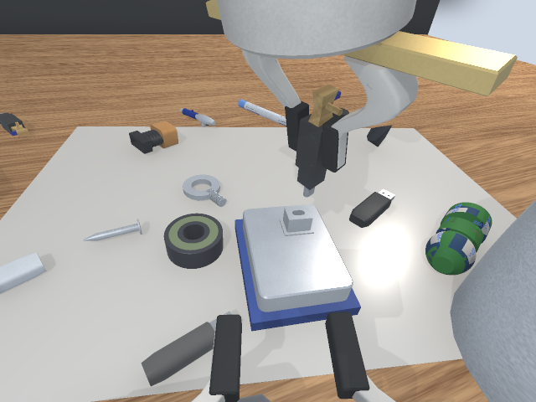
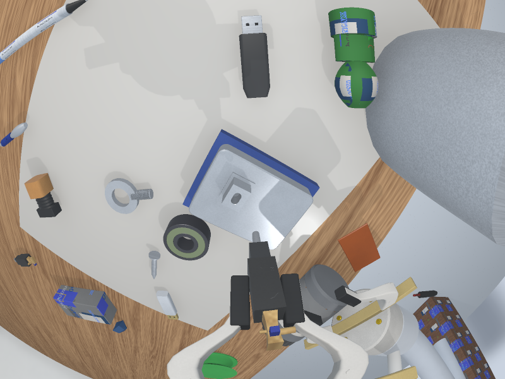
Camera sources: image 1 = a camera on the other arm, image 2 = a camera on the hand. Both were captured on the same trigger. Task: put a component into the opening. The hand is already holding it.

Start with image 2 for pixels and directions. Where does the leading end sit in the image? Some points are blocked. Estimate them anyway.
[255, 235]
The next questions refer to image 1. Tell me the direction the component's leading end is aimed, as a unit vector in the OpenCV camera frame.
[-0.02, 0.67, 0.74]
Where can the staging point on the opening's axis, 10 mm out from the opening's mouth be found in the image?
[300, 200]
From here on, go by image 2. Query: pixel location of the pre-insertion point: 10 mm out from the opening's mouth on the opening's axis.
[235, 207]
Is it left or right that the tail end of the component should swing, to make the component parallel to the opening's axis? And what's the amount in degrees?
left, 5°
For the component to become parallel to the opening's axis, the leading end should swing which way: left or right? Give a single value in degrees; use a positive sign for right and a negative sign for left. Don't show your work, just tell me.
+5
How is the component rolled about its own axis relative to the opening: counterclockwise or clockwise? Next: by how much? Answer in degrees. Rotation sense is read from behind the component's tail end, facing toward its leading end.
counterclockwise, 31°
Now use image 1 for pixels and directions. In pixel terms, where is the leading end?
[308, 193]
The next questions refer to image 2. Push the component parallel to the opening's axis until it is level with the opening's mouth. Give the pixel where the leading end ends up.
[254, 210]
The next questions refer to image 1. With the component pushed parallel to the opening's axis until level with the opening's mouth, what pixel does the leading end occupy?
[302, 227]
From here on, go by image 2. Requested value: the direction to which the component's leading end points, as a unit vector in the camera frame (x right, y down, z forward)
[-0.11, -0.57, 0.81]
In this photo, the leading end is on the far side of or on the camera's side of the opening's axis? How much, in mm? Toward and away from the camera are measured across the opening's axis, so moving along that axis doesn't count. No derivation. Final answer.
far side, 7.8 mm
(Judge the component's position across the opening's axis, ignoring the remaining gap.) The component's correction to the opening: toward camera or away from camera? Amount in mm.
Toward camera, 7.8 mm.
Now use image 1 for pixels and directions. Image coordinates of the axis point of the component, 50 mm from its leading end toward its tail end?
[322, 109]
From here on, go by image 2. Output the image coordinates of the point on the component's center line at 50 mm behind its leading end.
[271, 326]
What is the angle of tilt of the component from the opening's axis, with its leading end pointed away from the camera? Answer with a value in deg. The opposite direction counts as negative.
-8
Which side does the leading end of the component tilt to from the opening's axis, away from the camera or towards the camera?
towards
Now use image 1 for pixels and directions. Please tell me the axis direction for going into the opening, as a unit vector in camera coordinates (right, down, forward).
[-0.07, 0.78, 0.62]
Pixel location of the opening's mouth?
[298, 212]
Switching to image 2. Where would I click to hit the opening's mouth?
[236, 198]
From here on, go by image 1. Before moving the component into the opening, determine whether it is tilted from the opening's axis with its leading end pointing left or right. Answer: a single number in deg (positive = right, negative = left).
+1
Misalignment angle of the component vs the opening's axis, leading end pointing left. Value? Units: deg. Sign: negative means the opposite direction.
-1
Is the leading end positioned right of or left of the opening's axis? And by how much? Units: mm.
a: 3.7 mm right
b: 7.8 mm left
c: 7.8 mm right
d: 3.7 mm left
a
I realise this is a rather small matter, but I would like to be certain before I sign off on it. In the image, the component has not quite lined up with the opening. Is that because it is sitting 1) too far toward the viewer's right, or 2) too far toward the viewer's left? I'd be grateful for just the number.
1
